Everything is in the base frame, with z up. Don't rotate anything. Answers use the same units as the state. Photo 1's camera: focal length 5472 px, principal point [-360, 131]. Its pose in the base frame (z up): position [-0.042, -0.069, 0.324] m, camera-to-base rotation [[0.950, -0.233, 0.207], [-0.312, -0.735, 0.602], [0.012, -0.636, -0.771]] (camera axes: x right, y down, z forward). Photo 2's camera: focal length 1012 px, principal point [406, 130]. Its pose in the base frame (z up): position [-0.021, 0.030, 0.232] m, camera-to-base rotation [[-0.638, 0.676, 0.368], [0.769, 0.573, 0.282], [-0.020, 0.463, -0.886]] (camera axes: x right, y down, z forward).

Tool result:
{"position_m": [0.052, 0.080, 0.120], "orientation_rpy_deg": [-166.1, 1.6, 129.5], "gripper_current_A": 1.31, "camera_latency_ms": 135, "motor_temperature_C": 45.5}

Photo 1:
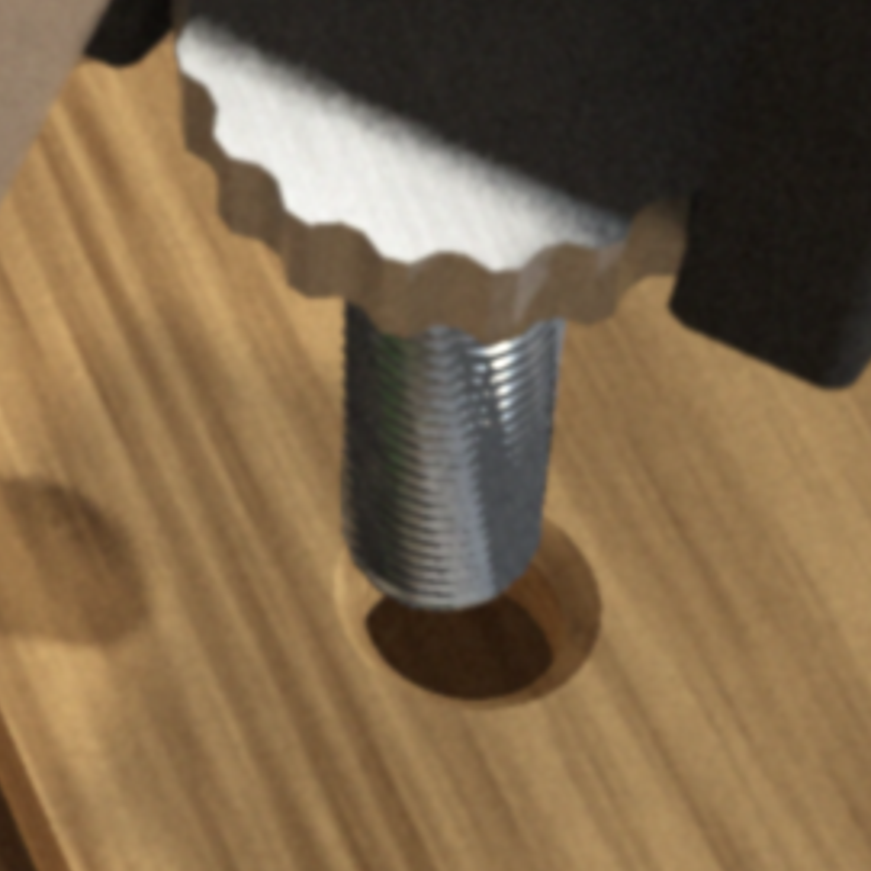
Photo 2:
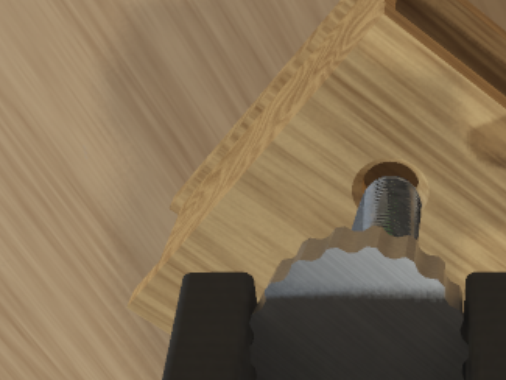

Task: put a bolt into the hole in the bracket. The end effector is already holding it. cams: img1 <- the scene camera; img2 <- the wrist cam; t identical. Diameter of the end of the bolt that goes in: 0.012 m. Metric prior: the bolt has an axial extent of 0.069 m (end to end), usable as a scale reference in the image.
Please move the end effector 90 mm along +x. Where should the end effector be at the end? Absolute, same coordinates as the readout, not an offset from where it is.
[0.142, 0.080, 0.120]
